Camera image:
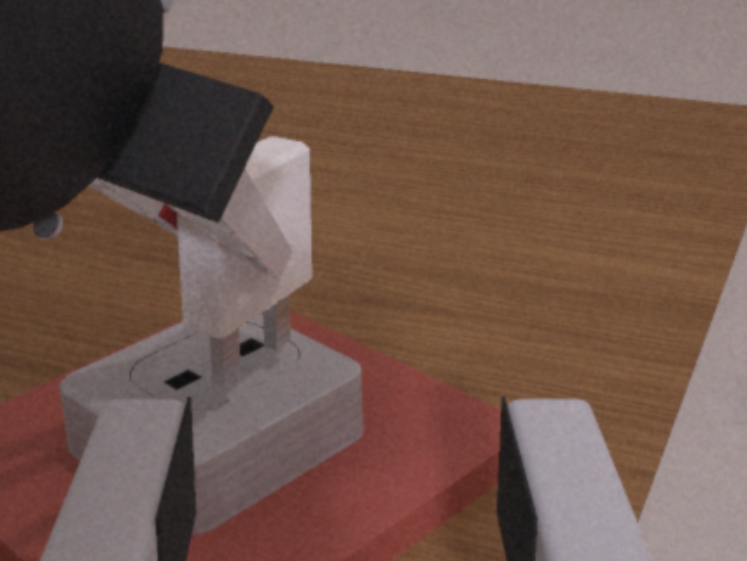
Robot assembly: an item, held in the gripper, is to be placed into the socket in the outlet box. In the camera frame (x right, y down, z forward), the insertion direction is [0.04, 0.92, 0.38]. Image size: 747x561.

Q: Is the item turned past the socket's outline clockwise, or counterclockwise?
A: counterclockwise

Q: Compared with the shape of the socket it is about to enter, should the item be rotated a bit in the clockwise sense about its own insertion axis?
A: Yes

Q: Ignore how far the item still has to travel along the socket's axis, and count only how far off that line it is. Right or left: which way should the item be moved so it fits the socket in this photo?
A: left

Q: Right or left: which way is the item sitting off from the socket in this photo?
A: right
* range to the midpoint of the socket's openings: 32.1 cm

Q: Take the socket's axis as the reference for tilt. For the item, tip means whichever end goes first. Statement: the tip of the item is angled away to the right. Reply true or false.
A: false
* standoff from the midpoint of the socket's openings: 7 mm
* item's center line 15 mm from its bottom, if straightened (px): (248,310)
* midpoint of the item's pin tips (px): (252,362)
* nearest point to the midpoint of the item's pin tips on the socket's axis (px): (213,341)

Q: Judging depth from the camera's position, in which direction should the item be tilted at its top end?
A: Toward the camera's position

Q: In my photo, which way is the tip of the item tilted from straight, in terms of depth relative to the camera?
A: Toward the camera
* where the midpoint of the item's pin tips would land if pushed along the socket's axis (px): (254,384)
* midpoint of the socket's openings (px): (215,363)

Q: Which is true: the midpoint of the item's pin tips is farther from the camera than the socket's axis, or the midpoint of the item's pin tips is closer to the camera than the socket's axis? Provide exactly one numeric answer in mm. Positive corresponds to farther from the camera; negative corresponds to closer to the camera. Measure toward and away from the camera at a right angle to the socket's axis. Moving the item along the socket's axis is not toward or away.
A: -13
